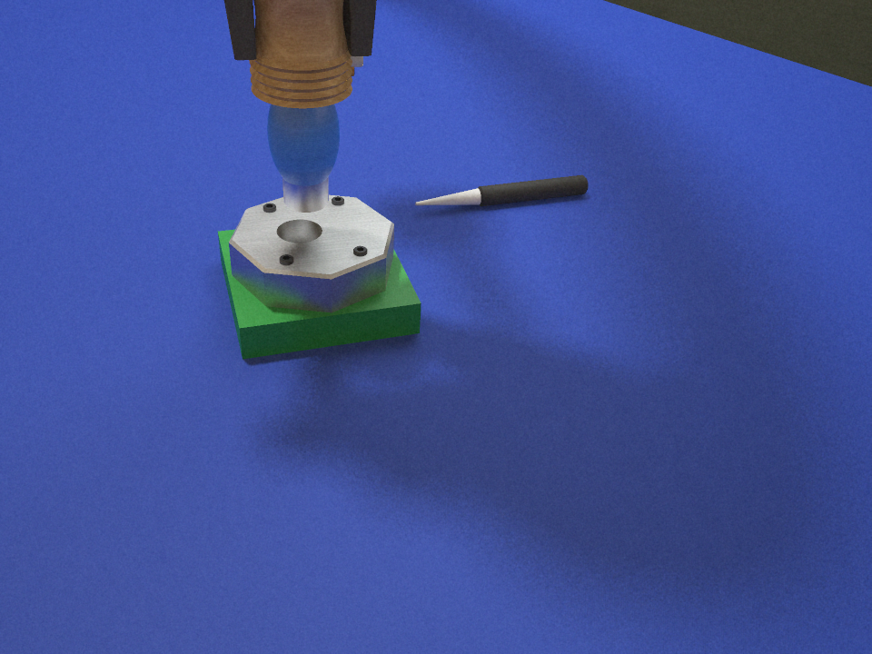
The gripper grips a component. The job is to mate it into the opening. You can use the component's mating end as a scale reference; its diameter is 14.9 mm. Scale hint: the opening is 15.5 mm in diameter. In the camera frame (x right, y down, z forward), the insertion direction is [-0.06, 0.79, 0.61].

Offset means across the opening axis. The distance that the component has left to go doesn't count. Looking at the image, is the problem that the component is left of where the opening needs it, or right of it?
It's right of it.
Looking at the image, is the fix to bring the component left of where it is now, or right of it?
The fix is to bring it left.
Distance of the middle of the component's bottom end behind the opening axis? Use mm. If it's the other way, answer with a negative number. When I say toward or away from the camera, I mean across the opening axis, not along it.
-1.3
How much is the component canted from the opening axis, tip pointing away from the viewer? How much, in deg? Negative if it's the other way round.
0
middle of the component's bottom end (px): [306, 201]
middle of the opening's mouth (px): [299, 230]
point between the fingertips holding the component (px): [300, 45]
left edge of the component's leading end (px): [284, 202]
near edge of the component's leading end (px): [306, 212]
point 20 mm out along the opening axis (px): [297, 178]
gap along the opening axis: 12.0 mm
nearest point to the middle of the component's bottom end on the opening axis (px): [298, 200]
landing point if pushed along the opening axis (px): [307, 232]
